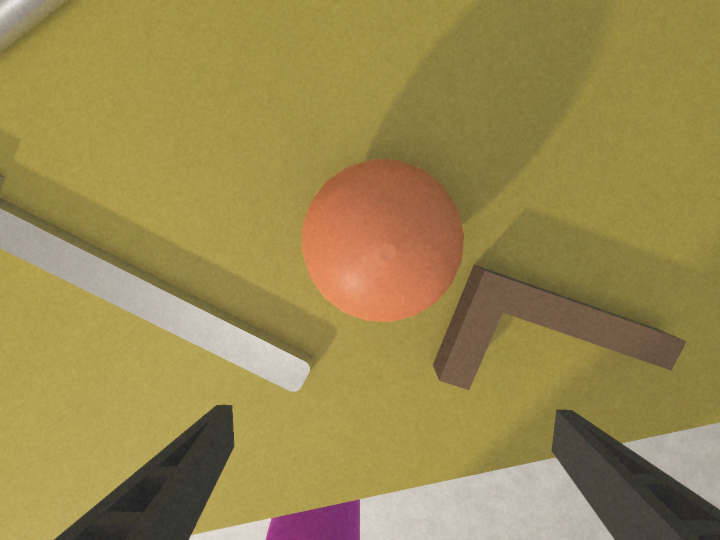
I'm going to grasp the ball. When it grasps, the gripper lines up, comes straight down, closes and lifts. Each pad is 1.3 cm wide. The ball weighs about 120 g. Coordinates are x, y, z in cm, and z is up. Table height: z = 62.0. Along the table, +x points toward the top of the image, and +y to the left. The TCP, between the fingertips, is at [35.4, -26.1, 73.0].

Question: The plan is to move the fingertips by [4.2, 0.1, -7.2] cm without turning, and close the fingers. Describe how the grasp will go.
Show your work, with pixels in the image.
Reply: Open fingertips: [278, 249] and [483, 251]
Their height above the table: 3.8 cm
Way in: clear.
The fingers overlap it by 3.4 cm from their tips.
Width at the pads: 7.1 cm
Once gripped, the pads press on it about 10° from head-on.
Weight: about 120 g
Center of mass: [381, 241], 0.4 cm horizontally from the middle of where it's gripped
The pads can hold that.
Answer: It's held firmly, and lifts cleanly.

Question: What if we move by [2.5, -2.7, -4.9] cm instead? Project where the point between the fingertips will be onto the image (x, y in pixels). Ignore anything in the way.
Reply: [452, 299]

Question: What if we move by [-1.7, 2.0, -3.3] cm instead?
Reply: [333, 417]

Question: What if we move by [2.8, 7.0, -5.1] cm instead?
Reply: [211, 291]

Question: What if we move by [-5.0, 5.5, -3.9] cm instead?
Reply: [250, 483]
